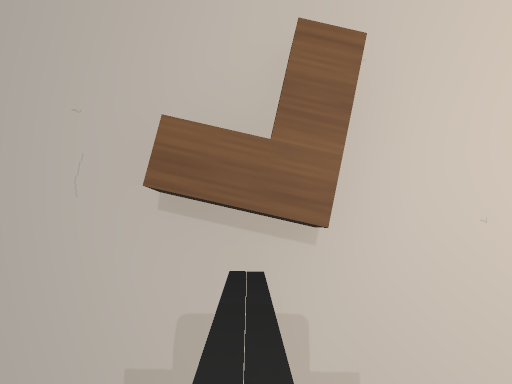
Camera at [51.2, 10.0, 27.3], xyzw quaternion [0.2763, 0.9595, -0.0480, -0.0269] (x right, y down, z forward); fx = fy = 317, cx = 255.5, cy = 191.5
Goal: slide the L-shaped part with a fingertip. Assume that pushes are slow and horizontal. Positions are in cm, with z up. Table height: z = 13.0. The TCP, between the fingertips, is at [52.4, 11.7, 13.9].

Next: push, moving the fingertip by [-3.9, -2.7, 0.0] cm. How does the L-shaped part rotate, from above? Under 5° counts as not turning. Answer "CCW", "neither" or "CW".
CCW

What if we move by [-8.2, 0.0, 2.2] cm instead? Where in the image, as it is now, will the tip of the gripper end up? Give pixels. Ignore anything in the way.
[436, 162]

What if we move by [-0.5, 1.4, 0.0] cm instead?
[274, 300]

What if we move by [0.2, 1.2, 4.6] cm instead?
[263, 347]
